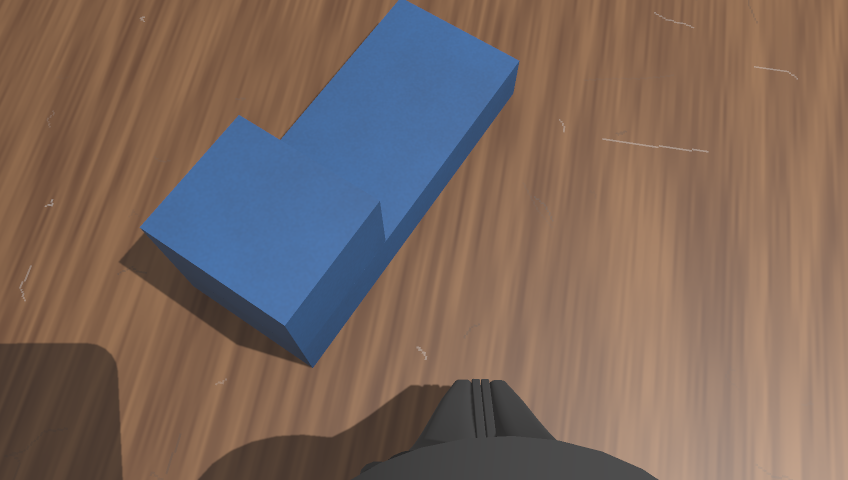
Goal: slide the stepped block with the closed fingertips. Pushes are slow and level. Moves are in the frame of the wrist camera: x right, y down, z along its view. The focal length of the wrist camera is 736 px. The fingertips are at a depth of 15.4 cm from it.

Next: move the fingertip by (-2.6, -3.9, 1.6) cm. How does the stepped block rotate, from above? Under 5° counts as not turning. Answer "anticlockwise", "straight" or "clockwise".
straight

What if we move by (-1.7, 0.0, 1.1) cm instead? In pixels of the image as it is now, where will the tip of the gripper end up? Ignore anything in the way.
(397, 401)
